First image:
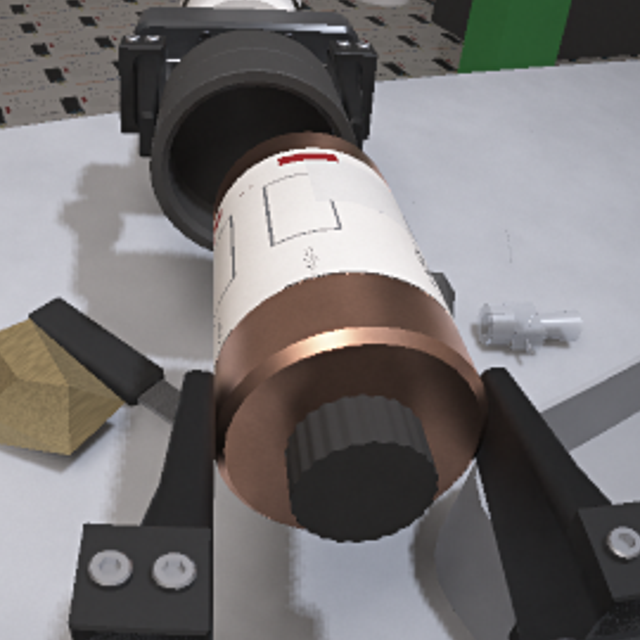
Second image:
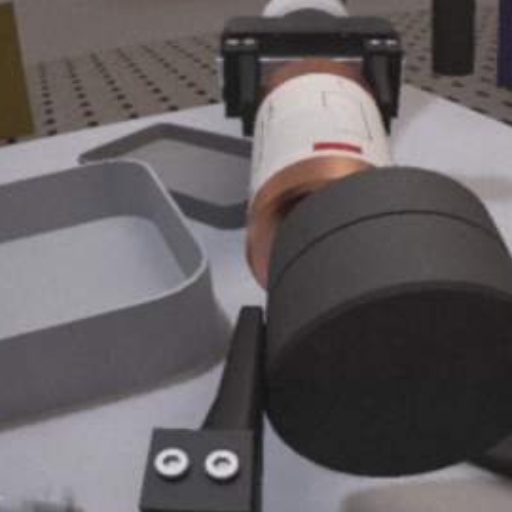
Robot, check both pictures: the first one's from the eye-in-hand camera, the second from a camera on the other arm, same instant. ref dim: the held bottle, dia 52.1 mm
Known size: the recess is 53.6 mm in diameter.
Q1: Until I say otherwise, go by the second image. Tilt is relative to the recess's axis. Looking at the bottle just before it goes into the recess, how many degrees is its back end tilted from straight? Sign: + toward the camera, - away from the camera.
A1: +3°
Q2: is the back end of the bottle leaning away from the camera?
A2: no
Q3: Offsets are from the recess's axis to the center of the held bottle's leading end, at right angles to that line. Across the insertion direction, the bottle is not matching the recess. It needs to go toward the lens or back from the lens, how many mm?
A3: Toward the lens, 3.4 mm.
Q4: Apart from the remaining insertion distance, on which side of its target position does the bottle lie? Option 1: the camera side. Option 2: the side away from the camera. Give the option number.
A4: 2
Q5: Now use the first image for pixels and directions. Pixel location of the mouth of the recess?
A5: x=254, y=170
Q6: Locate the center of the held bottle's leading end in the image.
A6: x=302, y=213
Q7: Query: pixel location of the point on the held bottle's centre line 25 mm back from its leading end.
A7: x=311, y=254
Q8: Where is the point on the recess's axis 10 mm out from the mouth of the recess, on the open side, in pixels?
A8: x=256, y=184
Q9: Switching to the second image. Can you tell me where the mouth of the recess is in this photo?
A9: x=385, y=269
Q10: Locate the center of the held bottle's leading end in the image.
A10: x=331, y=255
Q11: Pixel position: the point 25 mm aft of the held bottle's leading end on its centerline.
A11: x=326, y=207
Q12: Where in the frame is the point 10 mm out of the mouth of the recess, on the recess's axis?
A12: x=380, y=248
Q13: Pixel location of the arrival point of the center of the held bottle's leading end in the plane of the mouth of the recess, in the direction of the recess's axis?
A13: x=335, y=288
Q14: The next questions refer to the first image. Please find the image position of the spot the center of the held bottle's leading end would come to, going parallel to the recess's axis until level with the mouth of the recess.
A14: x=297, y=189
